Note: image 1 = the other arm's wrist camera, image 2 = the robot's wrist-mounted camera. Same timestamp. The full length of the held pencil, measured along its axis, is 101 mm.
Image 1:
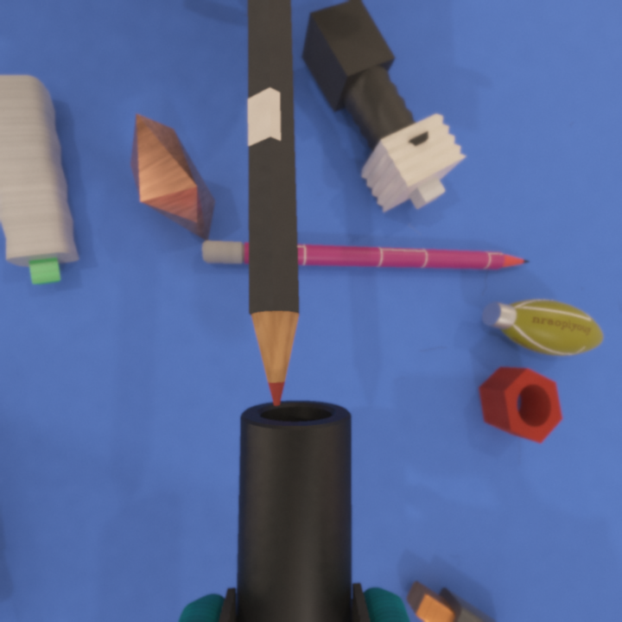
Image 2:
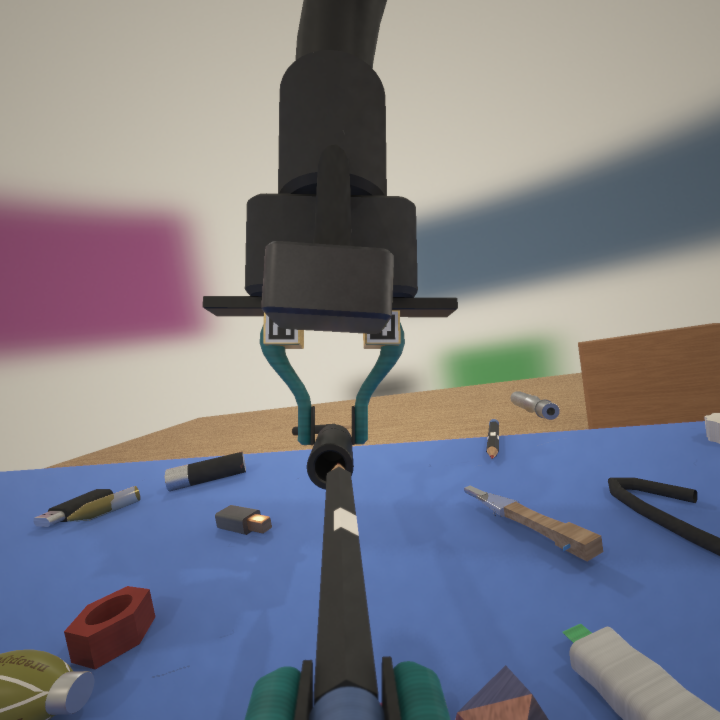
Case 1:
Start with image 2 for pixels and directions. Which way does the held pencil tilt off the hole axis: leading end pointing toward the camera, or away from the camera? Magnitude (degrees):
3° toward

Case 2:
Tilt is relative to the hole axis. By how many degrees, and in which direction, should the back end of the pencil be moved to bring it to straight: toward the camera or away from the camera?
3°, toward the camera

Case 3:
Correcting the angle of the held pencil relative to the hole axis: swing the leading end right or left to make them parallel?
Right

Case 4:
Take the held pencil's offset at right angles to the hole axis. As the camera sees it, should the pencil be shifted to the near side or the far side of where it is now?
the far side

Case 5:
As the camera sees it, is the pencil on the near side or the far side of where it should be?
the near side

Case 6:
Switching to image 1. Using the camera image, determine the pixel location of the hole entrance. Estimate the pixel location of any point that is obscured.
[296, 410]

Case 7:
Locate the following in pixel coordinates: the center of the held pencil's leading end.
[276, 405]

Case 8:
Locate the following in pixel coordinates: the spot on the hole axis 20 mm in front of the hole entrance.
[297, 295]

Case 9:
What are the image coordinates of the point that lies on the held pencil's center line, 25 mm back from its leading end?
[274, 260]

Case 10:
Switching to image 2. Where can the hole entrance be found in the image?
[330, 467]

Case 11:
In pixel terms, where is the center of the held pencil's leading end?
[338, 464]

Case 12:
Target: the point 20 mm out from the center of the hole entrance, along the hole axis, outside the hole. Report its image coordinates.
[327, 484]

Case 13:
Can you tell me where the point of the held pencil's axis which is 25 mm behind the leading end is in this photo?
[339, 491]

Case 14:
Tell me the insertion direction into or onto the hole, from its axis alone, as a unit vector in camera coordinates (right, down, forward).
[-0.05, -0.01, 1.00]

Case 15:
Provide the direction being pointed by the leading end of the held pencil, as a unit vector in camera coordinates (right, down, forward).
[-0.08, -0.07, 0.99]

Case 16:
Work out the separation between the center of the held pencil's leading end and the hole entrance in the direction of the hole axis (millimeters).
1.3

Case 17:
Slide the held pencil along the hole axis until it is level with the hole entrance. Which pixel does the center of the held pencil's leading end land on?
[338, 463]

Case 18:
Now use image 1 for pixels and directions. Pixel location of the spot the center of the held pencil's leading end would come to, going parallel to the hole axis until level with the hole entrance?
[276, 412]
